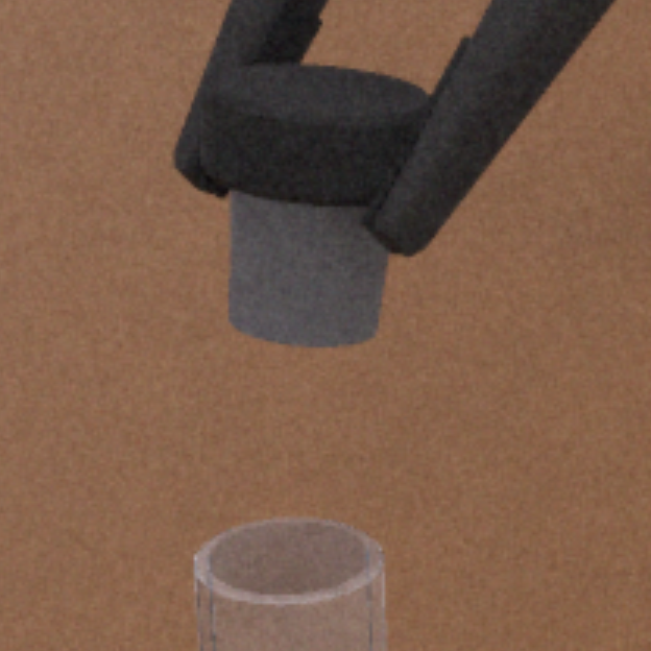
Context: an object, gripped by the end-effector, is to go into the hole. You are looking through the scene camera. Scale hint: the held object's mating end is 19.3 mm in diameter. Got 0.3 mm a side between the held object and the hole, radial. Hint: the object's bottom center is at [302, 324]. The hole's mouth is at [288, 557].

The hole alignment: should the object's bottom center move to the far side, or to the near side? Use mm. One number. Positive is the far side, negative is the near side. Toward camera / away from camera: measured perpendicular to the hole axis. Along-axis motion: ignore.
-2
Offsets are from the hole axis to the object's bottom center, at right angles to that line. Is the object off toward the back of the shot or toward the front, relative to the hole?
Toward the back
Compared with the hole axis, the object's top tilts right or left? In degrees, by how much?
Right, 7 deg
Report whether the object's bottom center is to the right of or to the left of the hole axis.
Right
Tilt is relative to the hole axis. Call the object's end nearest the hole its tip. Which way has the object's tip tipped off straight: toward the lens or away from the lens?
Toward the lens, by 7°.
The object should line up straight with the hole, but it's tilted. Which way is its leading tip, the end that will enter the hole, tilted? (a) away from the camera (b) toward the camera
b
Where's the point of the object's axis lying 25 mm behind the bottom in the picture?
[320, 114]
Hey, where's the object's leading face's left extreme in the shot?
[228, 319]
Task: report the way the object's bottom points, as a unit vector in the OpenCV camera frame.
[-0.08, 0.90, 0.43]
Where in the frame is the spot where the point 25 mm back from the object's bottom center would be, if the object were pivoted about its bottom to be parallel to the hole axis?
[293, 121]
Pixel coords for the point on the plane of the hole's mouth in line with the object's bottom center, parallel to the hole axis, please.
[312, 547]
